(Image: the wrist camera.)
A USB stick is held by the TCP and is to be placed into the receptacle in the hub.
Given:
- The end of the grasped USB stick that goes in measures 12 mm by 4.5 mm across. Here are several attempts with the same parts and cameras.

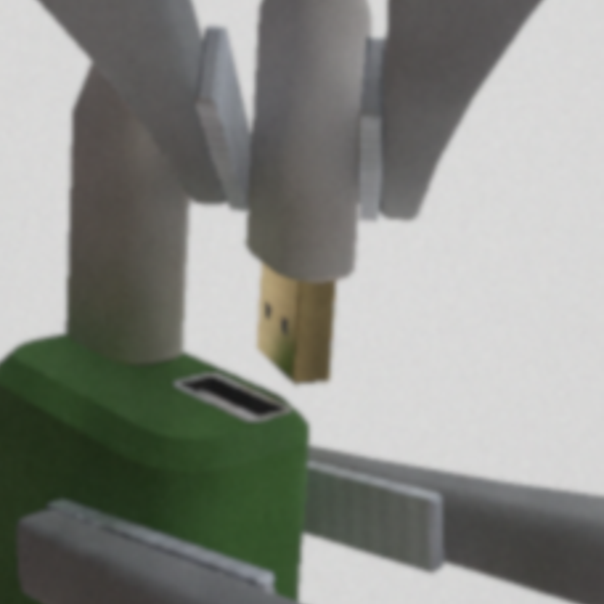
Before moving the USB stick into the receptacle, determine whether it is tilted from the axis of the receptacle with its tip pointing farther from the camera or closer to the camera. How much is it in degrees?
0°
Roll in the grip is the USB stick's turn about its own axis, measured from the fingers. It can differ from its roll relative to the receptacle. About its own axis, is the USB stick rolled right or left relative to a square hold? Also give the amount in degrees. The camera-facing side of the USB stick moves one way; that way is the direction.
27° right
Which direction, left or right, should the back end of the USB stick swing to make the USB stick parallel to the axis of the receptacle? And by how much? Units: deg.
0°
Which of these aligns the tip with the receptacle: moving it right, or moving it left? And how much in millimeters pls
6.4 mm left
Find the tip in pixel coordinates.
(291, 365)

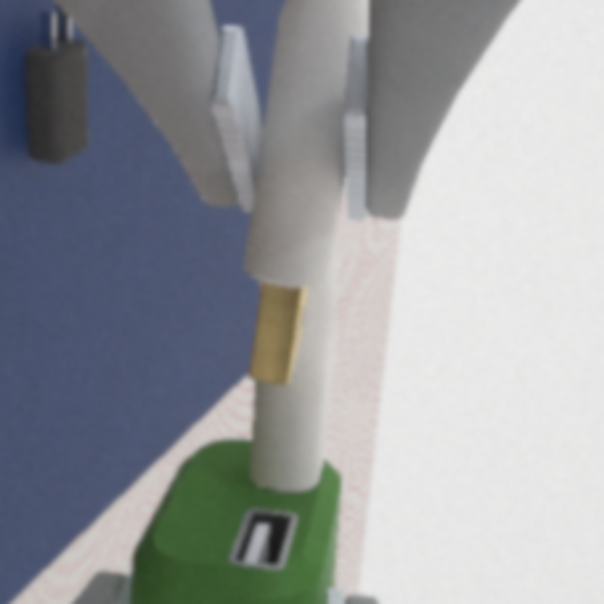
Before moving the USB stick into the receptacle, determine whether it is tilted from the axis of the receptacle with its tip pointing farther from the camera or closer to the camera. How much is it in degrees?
4° farther
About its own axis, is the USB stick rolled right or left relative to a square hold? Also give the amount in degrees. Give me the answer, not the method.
0°
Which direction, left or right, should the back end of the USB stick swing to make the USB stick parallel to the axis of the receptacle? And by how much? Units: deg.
5° left
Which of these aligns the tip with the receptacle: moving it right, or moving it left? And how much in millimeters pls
0.1 mm right
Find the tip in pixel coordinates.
(274, 362)

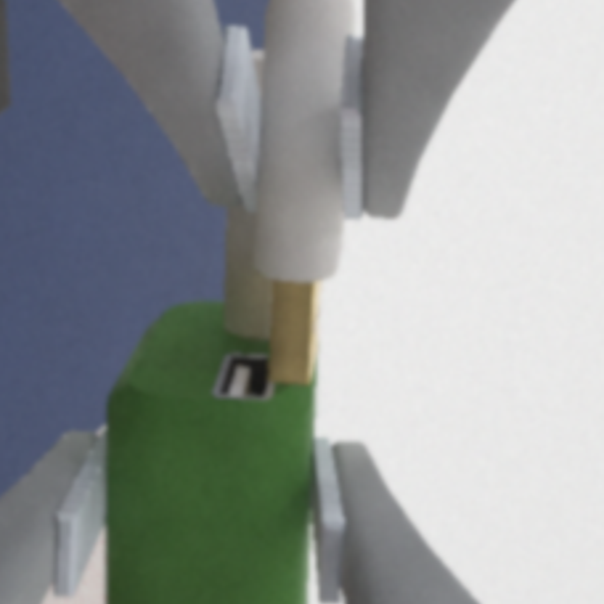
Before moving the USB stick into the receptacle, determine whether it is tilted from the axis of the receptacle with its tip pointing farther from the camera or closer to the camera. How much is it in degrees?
0°
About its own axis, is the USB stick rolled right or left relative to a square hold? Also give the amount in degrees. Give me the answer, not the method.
0°
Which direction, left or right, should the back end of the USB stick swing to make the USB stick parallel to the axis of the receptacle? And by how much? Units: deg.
1° left
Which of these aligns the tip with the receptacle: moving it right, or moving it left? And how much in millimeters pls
5.1 mm left
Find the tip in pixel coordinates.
(294, 365)

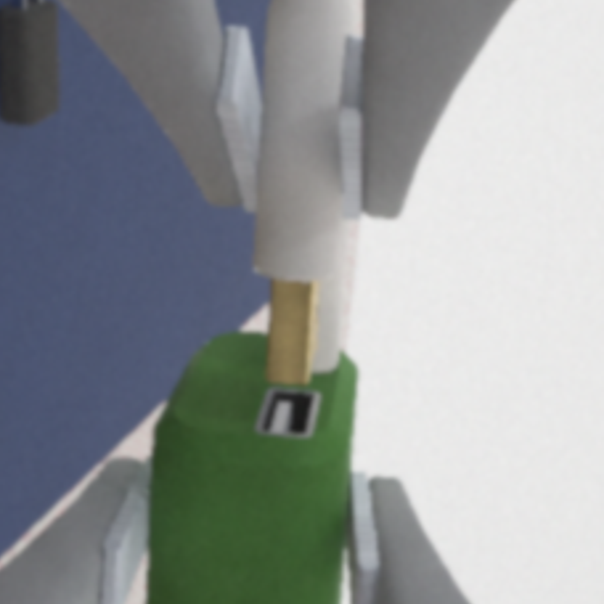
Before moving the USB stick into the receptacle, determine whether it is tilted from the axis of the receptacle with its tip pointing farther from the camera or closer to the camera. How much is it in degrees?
0°
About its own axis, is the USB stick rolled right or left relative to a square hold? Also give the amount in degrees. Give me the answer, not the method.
0°
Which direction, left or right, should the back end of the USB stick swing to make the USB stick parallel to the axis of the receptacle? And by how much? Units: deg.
0°
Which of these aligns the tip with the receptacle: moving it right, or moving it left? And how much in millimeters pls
0.0 mm
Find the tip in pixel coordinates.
(291, 365)

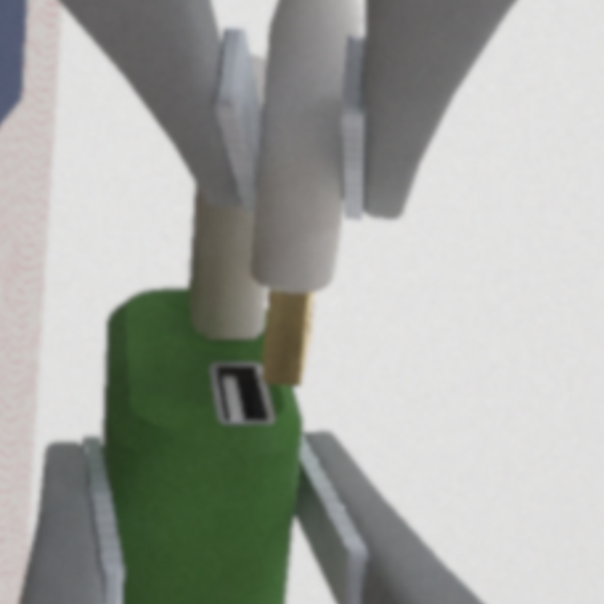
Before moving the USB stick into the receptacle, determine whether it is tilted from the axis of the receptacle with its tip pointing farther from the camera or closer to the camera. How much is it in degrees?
1° closer
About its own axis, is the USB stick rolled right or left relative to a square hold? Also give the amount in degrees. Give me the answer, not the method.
0°
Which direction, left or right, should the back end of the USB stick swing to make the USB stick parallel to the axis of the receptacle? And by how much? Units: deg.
0°
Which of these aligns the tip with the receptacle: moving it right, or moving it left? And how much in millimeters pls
4.9 mm left
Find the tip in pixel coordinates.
(286, 361)

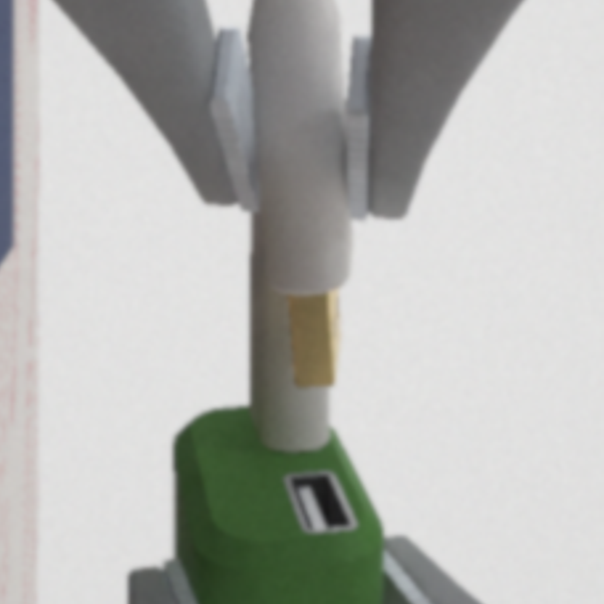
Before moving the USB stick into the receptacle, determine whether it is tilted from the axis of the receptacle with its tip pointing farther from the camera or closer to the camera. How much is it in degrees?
5° farther
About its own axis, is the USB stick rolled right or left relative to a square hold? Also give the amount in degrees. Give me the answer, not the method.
0°
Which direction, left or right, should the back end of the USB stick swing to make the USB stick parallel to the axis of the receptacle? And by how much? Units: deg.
5° right
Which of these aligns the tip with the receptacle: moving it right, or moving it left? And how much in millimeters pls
0.3 mm right
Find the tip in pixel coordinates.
(319, 362)

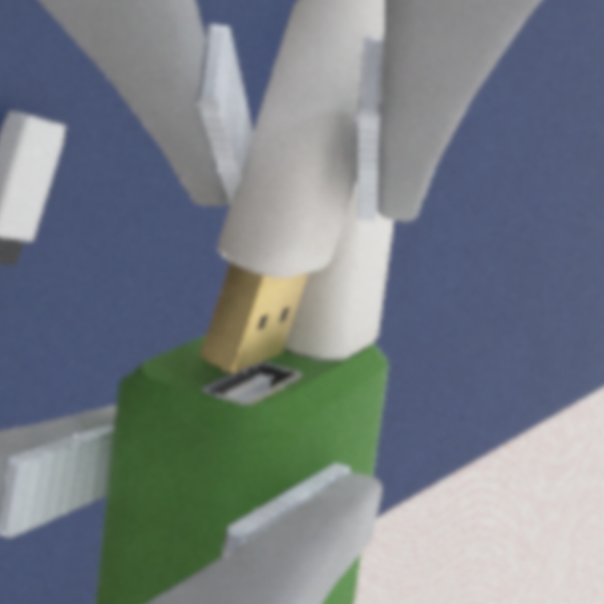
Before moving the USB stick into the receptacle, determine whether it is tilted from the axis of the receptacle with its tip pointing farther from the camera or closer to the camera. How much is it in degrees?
2° farther
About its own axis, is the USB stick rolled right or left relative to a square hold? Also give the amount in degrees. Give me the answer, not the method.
22° left
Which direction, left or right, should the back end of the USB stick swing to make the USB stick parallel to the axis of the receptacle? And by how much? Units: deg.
11° left
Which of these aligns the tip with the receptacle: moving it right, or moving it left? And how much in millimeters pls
1.7 mm right
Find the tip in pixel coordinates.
(241, 355)
